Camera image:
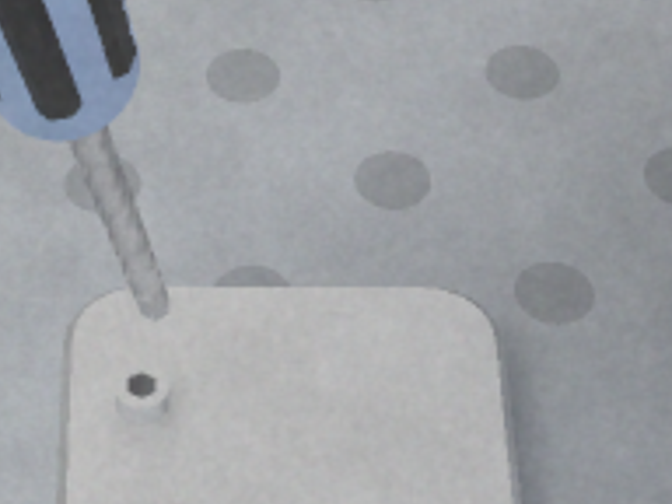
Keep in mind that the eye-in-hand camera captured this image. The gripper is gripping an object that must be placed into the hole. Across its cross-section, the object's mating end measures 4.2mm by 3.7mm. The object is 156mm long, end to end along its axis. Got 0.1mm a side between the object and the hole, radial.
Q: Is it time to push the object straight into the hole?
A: No. Swing the object's upper end 6.0 degrees right and 21.8 degrees away from the camera, pivoting on its tip. Shift the object 2.1 mm left and 1.0 mm away from the camera. Then guide it straight in.
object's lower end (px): (155, 306)
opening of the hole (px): (141, 385)
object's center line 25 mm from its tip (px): (132, 247)
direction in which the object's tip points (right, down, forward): [0.09, 0.18, 0.98]
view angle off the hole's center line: 35.6 degrees
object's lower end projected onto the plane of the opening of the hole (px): (156, 390)
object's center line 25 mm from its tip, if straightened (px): (153, 176)
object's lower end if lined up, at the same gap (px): (139, 300)
